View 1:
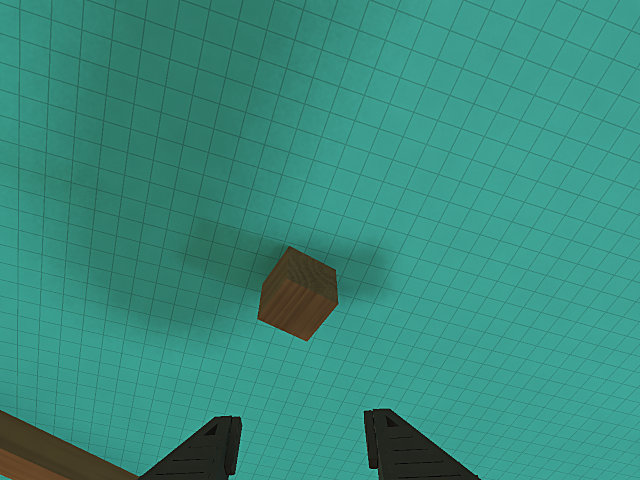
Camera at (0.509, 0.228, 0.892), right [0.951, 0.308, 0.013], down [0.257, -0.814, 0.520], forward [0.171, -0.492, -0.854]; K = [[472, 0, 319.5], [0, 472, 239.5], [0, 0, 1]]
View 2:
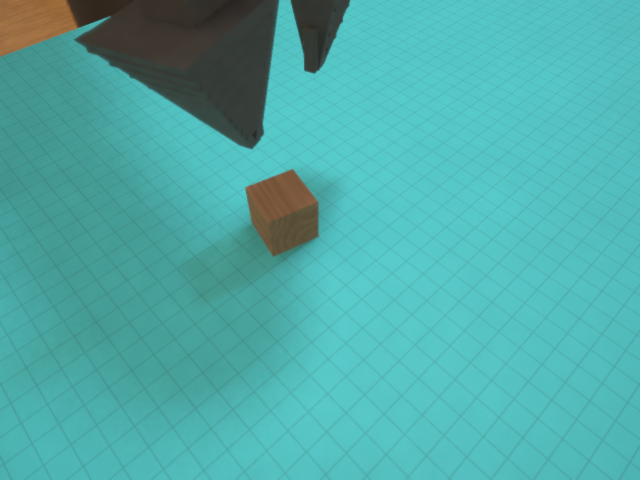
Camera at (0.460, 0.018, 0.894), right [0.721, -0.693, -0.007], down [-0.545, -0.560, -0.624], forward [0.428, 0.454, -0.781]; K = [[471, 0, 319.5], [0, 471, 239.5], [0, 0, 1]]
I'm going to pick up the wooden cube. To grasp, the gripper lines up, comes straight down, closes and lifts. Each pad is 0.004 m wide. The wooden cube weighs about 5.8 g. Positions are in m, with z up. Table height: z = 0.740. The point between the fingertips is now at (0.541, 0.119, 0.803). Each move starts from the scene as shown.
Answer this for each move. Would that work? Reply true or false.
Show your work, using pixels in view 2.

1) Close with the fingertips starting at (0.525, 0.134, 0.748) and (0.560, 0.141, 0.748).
Open fingertips: (242, 215) and (293, 167)
Their height above the table: 0.008 m
Way in: clear.
The fingers overlap it by 0.013 m from their tips.
They meet a corner or a slope.
That's too steep for friction to hold.
Answer: false

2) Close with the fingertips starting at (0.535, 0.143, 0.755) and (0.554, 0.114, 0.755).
Open fingertips: (244, 179) and (325, 194)
Their height above the table: 0.015 m
Way in: clear.
The fingers overlap it by 0.006 m from their tips.
They meet a corner or a slope.
That's too steep for friction to hold.
Answer: false

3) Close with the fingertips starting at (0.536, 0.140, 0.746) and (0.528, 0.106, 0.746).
Open fingertips: (253, 199) and (292, 254)
Their height above the table: 0.006 m
Way in: clear.
The fingers overlap it by 0.015 m from their tips.
Width at the pads: 0.020 m
Once gripped, the pads press on it head-on.
Weight: about 5.8 g
Center of mass: (283, 212), 0.006 m horizontally from the middle of where it's gripped
The pads can hold that.
Answer: true
